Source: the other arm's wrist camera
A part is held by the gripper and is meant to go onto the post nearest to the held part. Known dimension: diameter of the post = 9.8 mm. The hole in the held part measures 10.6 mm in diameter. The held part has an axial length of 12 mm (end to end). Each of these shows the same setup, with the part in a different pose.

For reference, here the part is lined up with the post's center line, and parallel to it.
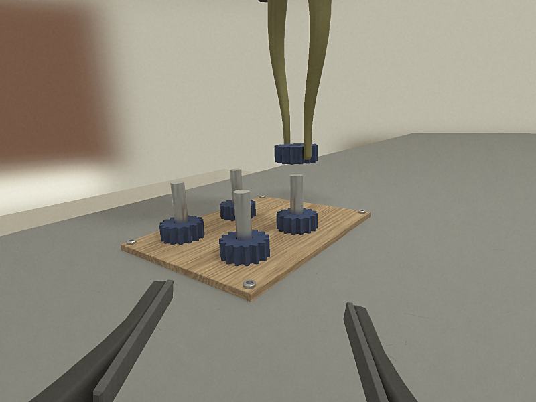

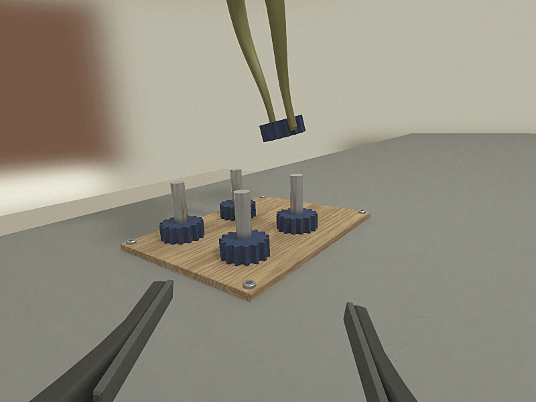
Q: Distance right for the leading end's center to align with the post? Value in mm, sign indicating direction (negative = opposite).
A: 8.1
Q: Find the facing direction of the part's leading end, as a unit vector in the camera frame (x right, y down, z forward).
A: [0.25, 0.94, 0.22]

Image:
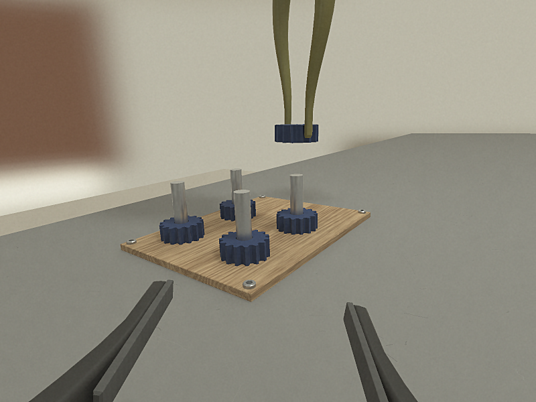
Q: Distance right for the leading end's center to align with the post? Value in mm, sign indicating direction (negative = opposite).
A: -0.4
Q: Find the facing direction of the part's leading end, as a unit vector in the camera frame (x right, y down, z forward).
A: [0.01, 0.97, 0.25]

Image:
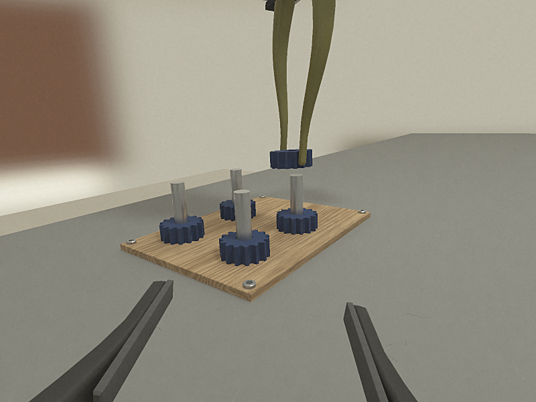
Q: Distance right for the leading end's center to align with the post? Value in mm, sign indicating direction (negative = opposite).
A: 3.5
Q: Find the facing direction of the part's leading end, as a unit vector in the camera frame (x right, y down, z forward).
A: [0.06, 0.98, 0.21]

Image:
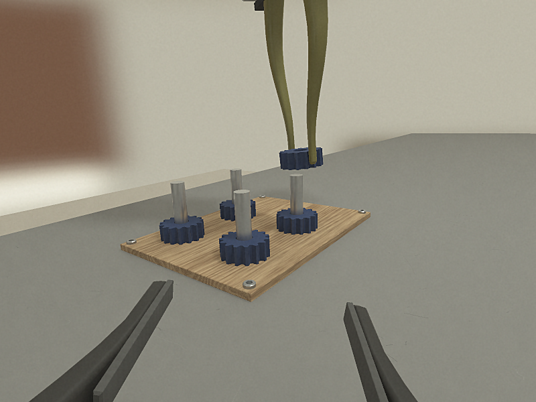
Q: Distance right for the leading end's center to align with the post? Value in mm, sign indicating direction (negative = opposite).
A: -4.1
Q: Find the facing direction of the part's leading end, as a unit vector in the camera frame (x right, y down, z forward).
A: [0.11, 0.96, 0.25]

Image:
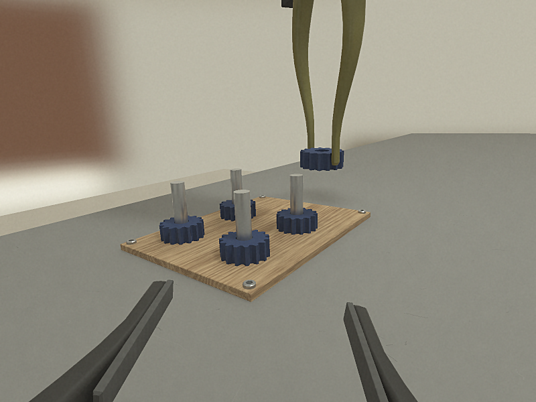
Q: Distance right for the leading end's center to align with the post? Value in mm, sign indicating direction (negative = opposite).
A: -18.4
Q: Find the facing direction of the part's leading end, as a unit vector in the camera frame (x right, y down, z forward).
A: [0.02, 0.96, 0.29]
